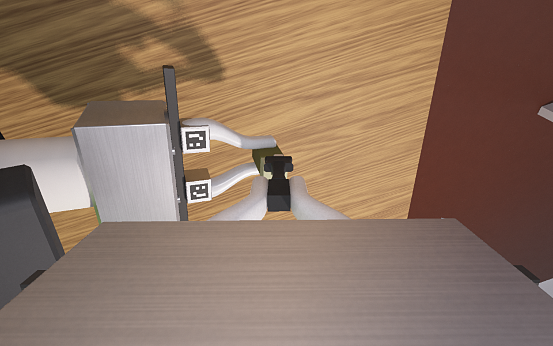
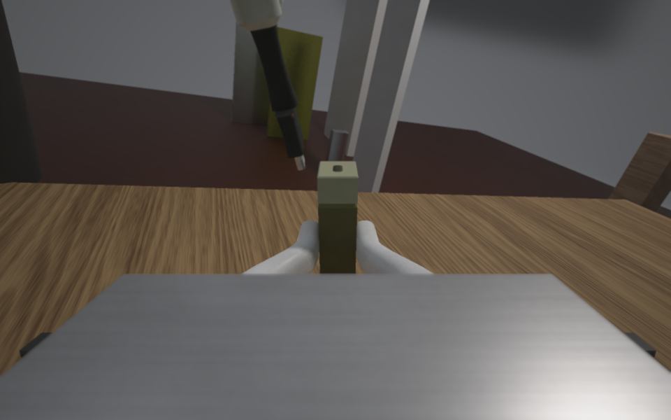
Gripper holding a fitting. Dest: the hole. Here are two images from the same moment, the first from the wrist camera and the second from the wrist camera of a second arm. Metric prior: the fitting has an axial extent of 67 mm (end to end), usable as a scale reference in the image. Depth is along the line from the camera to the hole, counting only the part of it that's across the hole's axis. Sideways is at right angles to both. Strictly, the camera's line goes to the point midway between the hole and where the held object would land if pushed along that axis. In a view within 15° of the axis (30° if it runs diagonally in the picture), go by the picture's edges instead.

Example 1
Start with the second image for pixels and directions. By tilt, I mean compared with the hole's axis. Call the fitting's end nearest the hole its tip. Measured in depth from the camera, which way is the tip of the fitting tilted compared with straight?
Away from the camera
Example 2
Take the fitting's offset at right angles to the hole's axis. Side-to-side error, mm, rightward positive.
-13 mm
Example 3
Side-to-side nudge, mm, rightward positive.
13 mm
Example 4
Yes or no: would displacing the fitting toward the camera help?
Yes
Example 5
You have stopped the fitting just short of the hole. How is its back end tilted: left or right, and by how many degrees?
Left, 10°
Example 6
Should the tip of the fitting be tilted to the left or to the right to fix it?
The tip should be tilted to the left.
